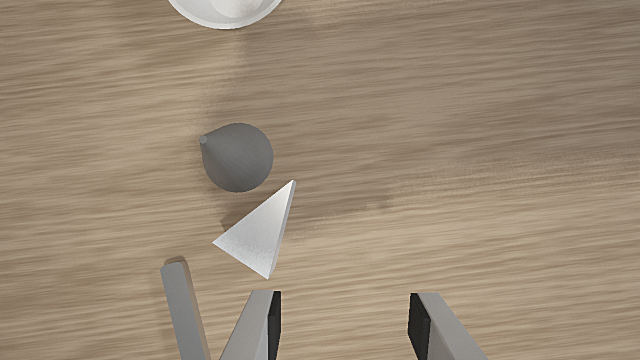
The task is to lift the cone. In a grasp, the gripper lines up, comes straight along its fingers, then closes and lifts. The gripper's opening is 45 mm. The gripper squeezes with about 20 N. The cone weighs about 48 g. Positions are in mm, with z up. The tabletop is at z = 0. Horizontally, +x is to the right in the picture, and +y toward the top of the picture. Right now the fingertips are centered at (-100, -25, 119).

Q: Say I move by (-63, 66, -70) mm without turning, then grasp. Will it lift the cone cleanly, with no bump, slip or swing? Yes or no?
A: Yes

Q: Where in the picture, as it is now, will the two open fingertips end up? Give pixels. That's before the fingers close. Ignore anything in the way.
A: (186, 152) and (264, 154)

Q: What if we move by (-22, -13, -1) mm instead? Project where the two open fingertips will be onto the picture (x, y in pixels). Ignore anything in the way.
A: (220, 346) and (347, 348)

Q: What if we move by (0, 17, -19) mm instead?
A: (286, 254) and (395, 256)
